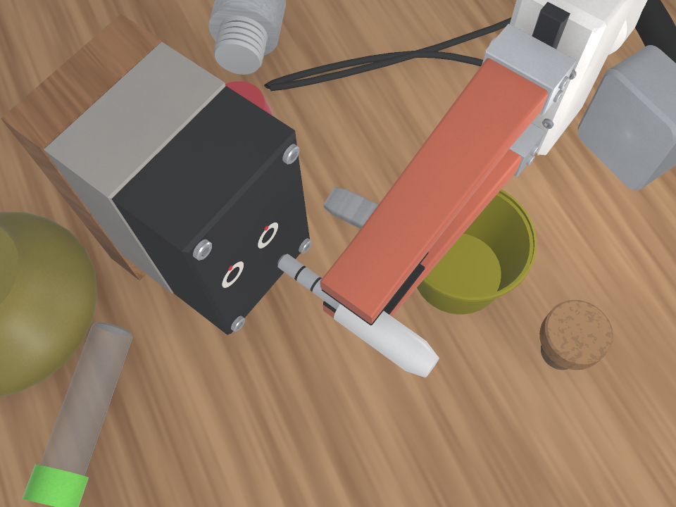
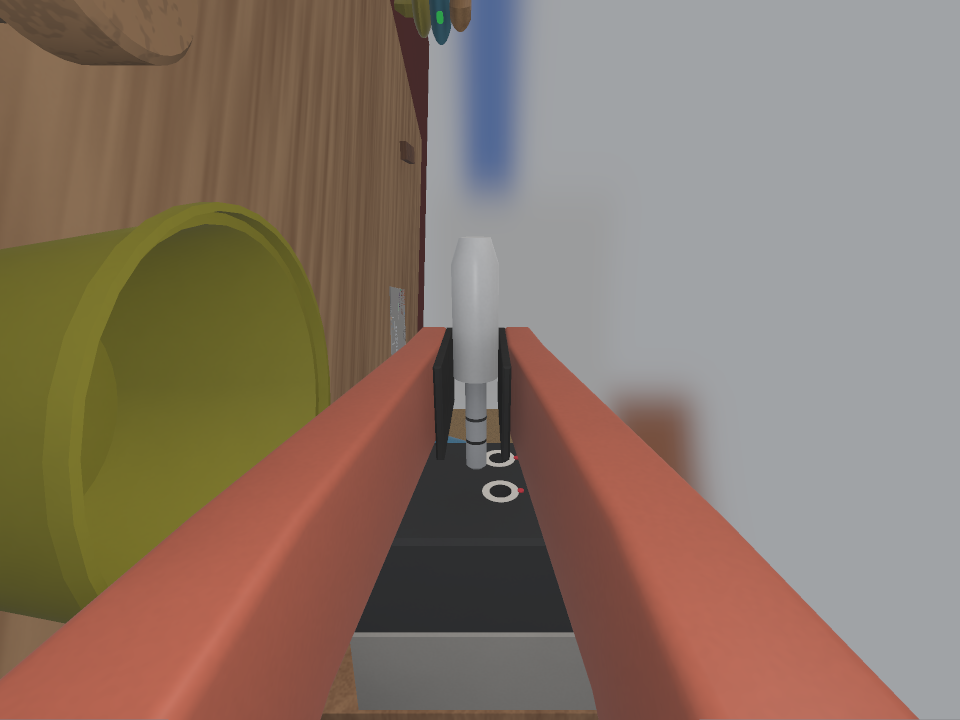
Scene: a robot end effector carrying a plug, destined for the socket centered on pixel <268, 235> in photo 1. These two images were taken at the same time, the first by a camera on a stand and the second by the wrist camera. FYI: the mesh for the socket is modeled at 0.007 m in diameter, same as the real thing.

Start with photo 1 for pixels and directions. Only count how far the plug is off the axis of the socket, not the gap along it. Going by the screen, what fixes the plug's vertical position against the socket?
Bring it higher
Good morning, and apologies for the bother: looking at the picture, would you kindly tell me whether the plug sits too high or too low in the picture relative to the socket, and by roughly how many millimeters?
Too low, by 4 mm
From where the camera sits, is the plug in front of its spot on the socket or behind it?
behind
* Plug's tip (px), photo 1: (281, 259)
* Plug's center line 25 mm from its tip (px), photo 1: (333, 297)
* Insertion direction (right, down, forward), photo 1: [-0.79, -0.55, 0.27]
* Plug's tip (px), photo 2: (476, 465)
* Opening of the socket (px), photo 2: (500, 491)
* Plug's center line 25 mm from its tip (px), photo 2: (475, 391)
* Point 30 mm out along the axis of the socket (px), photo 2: (501, 402)
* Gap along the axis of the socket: 8 mm
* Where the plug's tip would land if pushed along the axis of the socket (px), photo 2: (476, 486)
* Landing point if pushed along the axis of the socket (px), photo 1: (266, 248)
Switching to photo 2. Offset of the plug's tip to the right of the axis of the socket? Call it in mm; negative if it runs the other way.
-8
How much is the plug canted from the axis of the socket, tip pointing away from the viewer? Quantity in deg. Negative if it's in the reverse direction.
0
